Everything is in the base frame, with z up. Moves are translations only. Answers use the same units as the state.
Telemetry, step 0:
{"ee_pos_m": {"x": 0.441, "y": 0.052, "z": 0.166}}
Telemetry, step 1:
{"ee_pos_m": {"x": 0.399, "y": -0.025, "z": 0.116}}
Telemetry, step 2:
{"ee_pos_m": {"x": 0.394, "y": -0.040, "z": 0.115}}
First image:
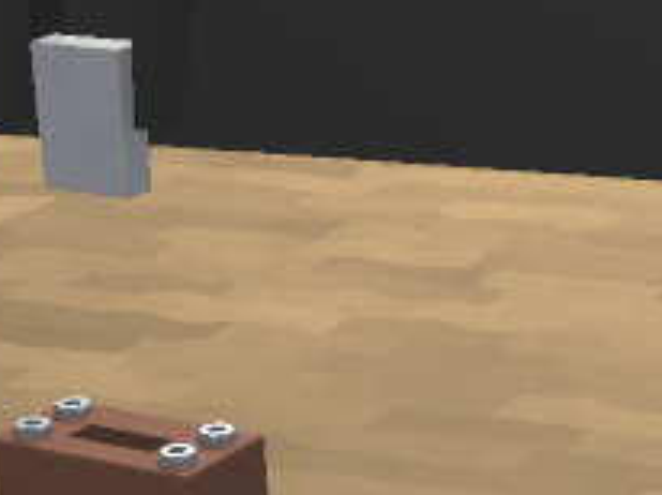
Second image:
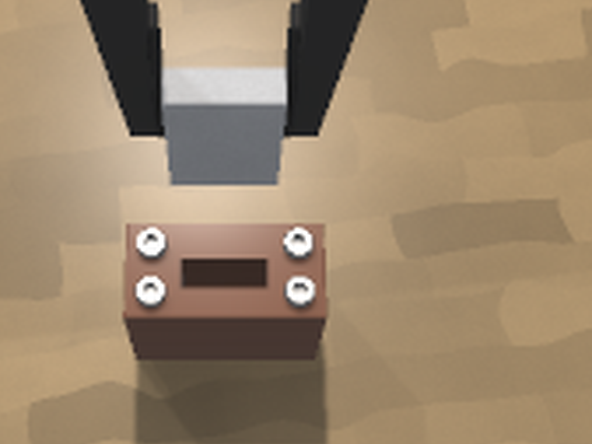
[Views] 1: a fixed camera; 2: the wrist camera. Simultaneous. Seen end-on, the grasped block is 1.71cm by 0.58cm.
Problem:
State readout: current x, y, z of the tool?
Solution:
{"x": 0.394, "y": -0.040, "z": 0.115}

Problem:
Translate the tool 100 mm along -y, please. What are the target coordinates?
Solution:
{"x": 0.394, "y": -0.140, "z": 0.115}

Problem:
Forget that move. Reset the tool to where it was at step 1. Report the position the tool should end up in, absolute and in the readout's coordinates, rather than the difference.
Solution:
{"x": 0.399, "y": -0.025, "z": 0.116}
